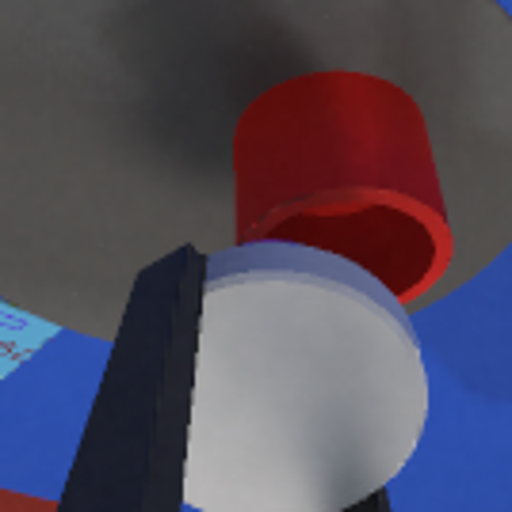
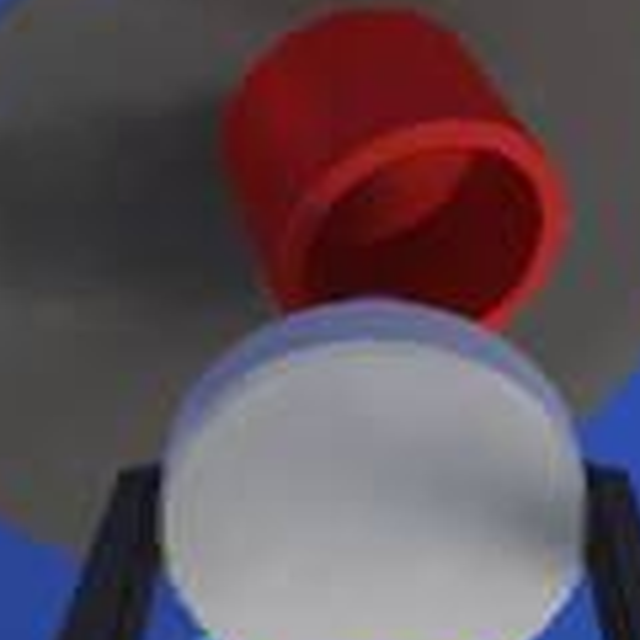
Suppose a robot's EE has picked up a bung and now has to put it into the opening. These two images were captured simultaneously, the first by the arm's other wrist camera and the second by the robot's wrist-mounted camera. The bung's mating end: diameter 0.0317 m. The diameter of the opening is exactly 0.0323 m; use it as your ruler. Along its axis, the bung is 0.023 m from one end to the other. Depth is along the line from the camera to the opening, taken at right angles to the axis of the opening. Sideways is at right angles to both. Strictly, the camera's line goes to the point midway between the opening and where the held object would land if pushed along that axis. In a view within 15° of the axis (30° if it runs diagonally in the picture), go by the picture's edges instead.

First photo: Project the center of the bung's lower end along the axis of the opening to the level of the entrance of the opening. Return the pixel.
(268,249)

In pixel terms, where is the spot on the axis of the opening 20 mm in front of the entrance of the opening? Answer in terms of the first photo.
(357,364)

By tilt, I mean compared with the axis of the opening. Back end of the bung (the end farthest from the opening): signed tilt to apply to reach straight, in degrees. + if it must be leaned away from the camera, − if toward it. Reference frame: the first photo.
21.1°

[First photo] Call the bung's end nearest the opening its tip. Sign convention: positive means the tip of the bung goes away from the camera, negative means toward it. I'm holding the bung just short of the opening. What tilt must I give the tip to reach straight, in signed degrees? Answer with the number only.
-21.1

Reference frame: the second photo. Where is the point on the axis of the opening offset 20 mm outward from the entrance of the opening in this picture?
(488,365)

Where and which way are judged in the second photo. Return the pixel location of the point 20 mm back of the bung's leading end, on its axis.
(373,511)

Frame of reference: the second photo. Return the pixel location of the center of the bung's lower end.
(373,391)

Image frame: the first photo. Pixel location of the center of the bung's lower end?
(271,306)

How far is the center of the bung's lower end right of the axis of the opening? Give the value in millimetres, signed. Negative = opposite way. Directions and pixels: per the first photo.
-13

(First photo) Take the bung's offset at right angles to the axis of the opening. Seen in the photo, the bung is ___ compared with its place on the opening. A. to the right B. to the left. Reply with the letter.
B

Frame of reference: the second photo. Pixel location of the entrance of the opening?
(425,252)

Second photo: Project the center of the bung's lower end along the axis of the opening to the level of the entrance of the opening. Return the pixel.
(344,326)

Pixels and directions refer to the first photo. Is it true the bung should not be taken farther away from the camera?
No

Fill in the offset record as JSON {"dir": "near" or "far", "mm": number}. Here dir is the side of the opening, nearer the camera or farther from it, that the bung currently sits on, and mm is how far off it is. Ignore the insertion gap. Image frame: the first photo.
{"dir": "near", "mm": 5}

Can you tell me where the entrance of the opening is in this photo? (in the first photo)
(344,259)

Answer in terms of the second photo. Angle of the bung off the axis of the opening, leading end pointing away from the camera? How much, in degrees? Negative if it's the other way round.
16.2

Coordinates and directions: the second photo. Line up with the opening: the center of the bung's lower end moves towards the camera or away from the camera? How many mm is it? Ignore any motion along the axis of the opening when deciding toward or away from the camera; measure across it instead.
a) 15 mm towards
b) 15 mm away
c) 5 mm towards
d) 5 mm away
c

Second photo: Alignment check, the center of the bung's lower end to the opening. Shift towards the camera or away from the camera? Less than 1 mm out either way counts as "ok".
Towards

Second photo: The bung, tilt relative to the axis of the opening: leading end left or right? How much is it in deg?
Right, 13.7 degrees

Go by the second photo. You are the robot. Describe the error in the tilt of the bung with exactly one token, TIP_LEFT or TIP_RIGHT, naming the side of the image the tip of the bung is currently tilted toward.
TIP_RIGHT
